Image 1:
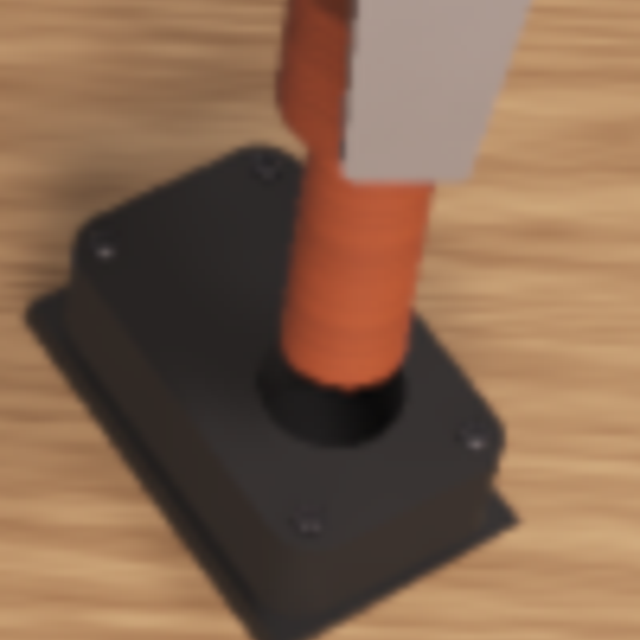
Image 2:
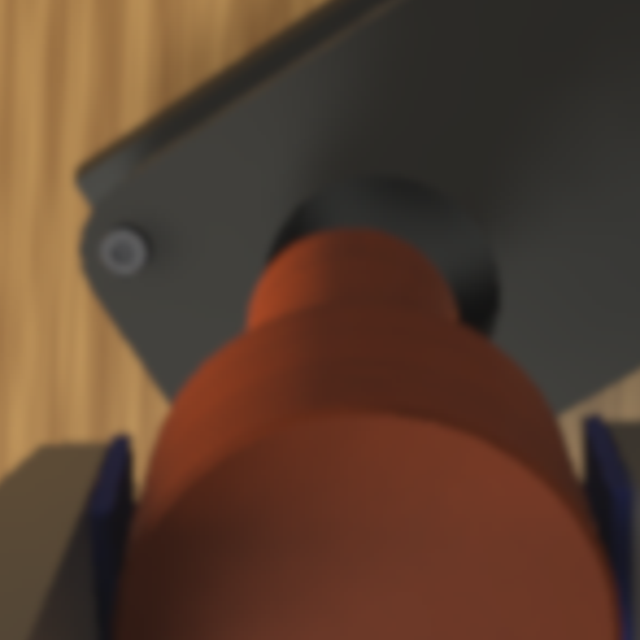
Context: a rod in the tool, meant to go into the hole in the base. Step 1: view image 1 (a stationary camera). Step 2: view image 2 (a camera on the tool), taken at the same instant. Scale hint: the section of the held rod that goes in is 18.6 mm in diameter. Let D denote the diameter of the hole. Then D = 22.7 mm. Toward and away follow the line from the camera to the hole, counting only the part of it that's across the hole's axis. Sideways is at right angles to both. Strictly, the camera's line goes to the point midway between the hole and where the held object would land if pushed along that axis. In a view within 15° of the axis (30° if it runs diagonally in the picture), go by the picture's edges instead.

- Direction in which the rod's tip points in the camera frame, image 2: [0.01, -0.28, 0.96]
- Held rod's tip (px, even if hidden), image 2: (352, 327)
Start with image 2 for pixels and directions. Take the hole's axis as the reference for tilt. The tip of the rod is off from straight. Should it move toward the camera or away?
toward
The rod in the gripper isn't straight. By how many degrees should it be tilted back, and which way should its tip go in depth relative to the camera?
5°, tip toward the camera
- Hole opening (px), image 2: (380, 293)
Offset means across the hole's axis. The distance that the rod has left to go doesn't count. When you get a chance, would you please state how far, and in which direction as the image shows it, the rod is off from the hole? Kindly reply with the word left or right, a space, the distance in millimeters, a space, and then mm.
left 0.8 mm
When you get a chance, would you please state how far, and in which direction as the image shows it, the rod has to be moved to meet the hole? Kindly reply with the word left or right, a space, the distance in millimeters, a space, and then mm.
right 0.8 mm
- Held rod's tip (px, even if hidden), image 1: (342, 343)
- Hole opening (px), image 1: (331, 385)
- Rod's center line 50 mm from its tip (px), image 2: (360, 514)
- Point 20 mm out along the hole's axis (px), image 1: (348, 310)
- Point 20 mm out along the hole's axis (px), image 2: (349, 350)
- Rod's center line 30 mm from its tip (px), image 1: (365, 199)
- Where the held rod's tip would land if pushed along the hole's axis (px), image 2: (371, 293)
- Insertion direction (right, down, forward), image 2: [0.17, -0.28, 0.94]
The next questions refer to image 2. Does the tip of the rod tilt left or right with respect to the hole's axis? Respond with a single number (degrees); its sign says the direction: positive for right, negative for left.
-8
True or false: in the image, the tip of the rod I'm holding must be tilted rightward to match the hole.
True
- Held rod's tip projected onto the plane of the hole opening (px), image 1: (331, 390)
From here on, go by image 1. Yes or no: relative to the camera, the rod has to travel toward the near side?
No
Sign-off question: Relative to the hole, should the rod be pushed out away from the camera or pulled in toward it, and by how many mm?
Out away from the camera, 0.8 mm
